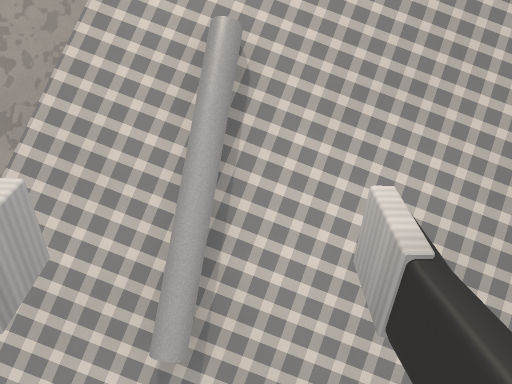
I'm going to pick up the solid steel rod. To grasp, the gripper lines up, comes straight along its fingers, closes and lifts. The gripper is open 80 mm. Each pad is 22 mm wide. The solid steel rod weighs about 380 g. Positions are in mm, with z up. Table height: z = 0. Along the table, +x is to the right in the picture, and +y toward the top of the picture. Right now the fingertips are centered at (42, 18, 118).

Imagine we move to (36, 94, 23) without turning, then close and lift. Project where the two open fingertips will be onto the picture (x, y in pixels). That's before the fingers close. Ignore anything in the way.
(133, 82) and (289, 86)

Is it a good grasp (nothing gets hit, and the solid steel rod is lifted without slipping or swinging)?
No

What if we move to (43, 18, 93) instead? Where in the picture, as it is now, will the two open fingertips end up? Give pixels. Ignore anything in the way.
(84, 225) and (339, 229)

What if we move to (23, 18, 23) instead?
(100, 231) and (264, 234)

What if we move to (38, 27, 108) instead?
(46, 188) and (336, 194)

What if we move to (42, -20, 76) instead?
(94, 338) and (327, 340)
